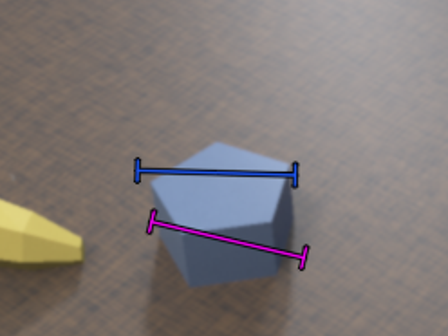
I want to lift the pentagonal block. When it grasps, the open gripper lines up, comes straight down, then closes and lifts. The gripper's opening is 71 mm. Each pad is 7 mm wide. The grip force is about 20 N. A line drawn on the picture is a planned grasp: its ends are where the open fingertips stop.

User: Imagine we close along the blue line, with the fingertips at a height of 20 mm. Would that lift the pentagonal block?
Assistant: No
